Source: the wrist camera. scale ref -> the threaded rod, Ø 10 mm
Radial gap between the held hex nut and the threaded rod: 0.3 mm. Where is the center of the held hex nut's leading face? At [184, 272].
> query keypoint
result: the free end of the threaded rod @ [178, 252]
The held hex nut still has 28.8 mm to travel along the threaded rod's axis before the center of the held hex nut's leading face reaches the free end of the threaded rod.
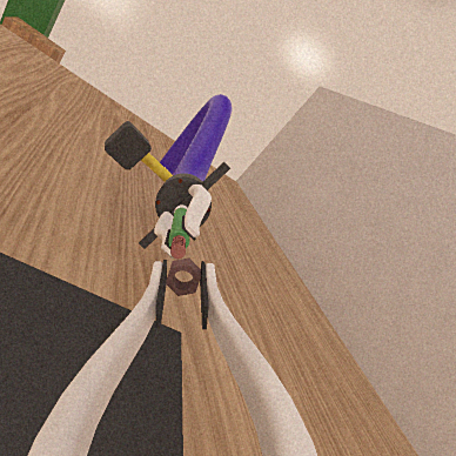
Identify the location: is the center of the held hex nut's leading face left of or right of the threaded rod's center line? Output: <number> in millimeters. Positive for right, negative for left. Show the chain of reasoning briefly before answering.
Leading end at [184, 272], threaded rod at [178, 252]
Gap along the axis ≈ 28.8 mm
Pushed straight on, it lands at [185, 251]
Its miss has a component of 7.2 px right
Scale that way ≈ 1.58 px/mm
Offset = 7.2 / 1.58 = 4.6 mm
Answer: 4.6

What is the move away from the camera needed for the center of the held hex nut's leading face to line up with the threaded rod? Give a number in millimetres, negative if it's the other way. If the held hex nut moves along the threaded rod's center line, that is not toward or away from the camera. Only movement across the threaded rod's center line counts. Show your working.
Leading end at [184, 272], threaded rod at [178, 252]
Gap along the axis ≈ 28.8 mm
Pushed straight on, it lands at [185, 251]
Its miss has a component of 0.7 px towards the camera
Scale that way ≈ 1.48 px/mm
Offset = 0.7 / 1.48 = 0.5 mm
Answer: 0.5
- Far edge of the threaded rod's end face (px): [177, 259]
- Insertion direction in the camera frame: [-0.03, -0.23, 0.97]
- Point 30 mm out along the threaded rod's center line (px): [175, 274]
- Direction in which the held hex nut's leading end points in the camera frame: [0.05, -0.23, 0.97]
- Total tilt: 4 degrees
